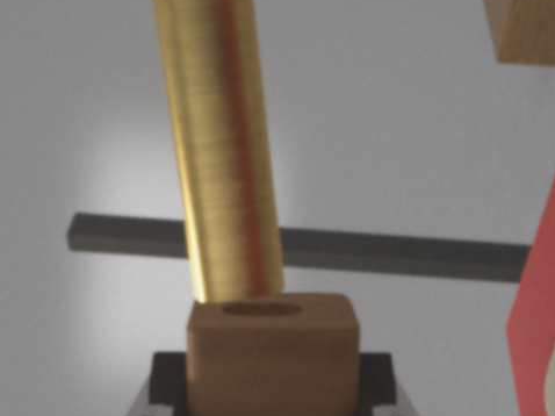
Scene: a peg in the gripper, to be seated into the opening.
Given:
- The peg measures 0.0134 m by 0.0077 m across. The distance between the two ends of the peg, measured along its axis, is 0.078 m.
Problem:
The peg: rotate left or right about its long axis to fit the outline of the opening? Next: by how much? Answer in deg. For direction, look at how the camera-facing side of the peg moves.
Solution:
2 degrees left
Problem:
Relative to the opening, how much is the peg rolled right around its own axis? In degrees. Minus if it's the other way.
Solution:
2
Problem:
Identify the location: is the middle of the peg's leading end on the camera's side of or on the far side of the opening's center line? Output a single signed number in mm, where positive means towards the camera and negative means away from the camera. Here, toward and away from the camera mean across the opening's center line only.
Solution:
18.3
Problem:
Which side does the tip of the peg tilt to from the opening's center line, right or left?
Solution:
Right
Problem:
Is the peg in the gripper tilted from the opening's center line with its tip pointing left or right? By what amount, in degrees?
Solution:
7 degrees right
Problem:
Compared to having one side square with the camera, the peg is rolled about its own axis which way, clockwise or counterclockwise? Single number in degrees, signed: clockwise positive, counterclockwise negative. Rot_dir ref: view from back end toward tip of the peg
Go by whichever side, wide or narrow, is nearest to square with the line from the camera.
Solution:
2
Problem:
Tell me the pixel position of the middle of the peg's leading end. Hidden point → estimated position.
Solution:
(240, 292)
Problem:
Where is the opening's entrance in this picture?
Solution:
(262, 308)
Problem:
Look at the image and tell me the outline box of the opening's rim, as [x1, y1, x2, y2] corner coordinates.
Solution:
[222, 301, 302, 315]
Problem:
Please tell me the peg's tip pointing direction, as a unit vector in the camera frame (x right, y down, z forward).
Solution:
[0.10, 0.94, 0.33]
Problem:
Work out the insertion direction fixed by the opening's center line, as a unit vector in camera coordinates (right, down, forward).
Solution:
[-0.01, 0.95, 0.32]
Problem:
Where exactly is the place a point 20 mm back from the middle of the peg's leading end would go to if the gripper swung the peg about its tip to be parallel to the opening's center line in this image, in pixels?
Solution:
(240, 156)
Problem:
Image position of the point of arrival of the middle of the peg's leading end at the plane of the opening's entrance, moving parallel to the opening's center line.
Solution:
(241, 342)
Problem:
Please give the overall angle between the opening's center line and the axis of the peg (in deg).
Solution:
7
